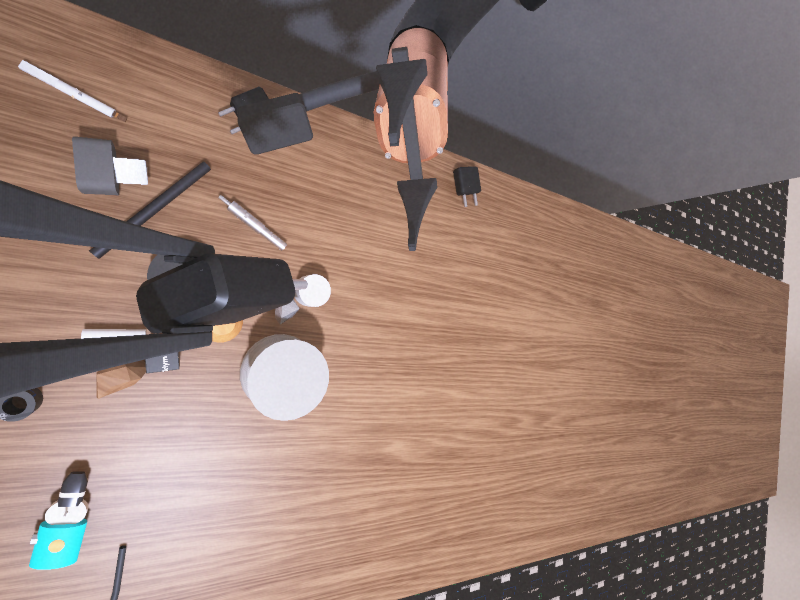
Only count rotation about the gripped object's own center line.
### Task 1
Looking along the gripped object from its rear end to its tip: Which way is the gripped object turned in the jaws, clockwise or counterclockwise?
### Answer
counterclockwise
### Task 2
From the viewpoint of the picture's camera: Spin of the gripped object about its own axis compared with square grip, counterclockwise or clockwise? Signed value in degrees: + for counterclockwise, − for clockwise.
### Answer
18
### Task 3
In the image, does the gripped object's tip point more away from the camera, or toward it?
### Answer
away
